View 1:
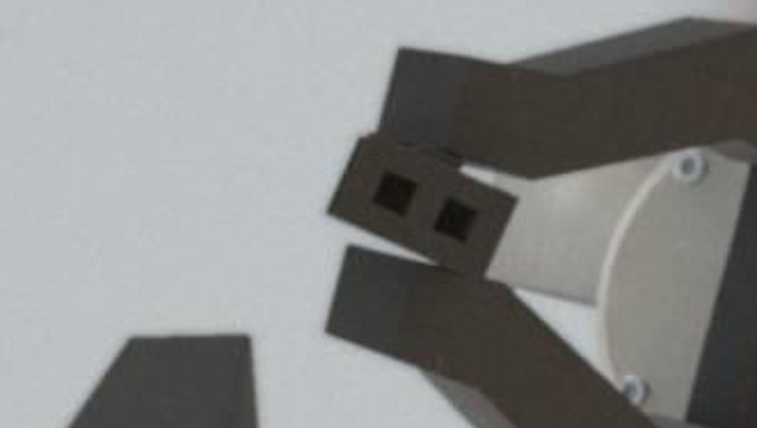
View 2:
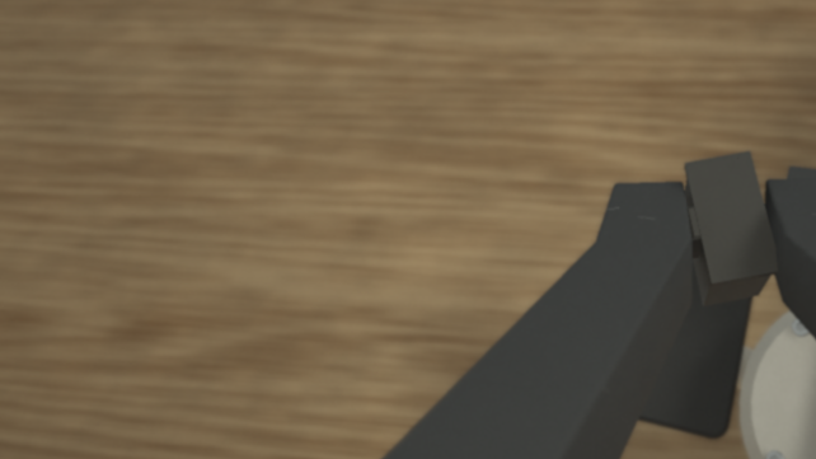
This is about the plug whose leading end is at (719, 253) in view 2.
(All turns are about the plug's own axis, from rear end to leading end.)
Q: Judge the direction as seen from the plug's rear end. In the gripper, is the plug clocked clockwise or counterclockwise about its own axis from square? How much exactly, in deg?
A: Counterclockwise, 9 degrees
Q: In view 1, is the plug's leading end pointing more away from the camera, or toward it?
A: Toward
